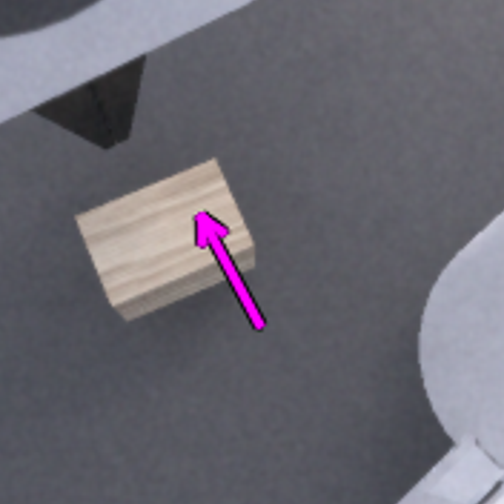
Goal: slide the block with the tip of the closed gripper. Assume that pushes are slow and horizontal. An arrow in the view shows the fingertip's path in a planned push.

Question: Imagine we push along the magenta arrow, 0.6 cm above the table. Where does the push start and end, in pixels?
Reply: From (259, 324) to (201, 217)

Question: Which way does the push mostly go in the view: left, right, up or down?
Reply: up

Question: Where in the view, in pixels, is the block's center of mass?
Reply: (169, 243)

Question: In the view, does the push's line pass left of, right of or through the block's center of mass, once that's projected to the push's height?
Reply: Right of it

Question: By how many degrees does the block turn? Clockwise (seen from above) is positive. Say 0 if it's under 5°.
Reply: -36
